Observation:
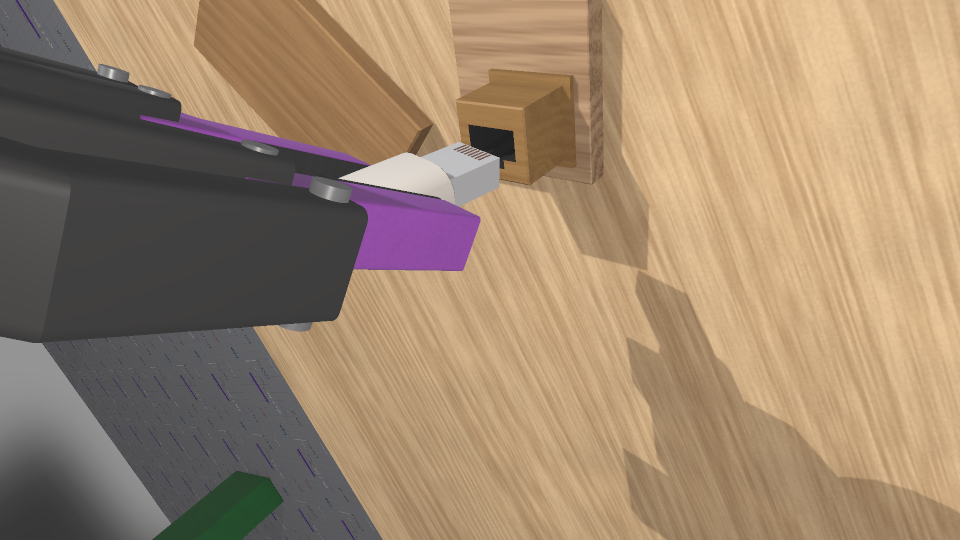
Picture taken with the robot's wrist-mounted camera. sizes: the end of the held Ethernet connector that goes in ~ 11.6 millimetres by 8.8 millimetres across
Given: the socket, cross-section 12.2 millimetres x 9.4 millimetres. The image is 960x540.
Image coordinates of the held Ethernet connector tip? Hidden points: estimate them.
[479, 164]

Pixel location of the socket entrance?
[491, 143]

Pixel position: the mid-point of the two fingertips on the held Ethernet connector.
[398, 207]

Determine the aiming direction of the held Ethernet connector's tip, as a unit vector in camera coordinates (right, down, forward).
[0.69, -0.41, 0.60]

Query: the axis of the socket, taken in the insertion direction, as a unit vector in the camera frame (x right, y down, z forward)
[0.59, -0.49, 0.64]

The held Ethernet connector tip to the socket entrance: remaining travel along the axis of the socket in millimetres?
10.5 mm

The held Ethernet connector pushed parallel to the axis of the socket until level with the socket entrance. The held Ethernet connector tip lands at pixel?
[507, 146]

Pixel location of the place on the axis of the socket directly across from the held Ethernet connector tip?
[463, 160]

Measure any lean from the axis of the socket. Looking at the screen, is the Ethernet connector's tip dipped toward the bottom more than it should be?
Yes

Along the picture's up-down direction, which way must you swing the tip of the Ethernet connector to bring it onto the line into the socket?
Upward

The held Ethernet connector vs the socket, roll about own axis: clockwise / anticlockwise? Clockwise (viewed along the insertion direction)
Clockwise

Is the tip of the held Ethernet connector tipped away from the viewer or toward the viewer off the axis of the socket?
Toward

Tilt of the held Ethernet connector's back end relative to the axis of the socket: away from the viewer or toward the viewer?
Away

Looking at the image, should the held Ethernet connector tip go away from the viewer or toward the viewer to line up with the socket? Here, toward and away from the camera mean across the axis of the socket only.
Away

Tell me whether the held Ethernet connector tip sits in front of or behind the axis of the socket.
In front
